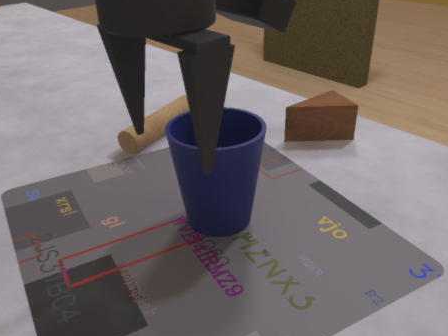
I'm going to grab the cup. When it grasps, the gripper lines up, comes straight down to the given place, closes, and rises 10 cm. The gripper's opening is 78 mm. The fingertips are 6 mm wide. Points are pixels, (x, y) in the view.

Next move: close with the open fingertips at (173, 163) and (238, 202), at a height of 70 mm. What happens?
A finger hits the cup on the way in.
